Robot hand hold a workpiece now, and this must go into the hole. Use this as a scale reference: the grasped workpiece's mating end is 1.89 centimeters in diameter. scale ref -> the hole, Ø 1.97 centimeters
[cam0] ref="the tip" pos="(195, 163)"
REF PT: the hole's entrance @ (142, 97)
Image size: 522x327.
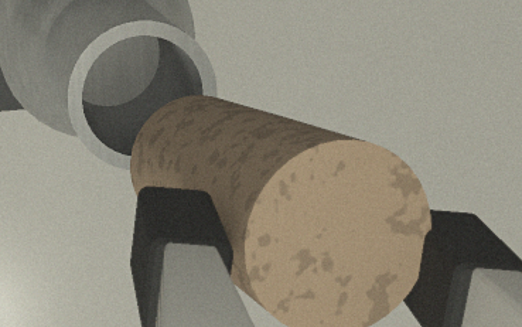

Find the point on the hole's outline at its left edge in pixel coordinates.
(82, 98)

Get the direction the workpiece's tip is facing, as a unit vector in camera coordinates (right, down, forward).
[-0.24, -0.26, 0.93]

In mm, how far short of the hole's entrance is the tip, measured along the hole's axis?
Unclear when looking along the axis: roughly 41 to 65 mm. A look from the side would help.

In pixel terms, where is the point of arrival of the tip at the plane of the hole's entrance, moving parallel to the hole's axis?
(142, 98)

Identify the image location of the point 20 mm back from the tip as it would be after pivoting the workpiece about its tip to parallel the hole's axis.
(227, 202)

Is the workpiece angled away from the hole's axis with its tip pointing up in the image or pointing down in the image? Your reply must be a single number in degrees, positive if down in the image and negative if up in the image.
3

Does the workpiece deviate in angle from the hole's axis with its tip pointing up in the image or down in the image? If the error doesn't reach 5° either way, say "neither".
neither

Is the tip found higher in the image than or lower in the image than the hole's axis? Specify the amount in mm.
0.2 mm lower

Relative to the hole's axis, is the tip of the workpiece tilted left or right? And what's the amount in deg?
8° left
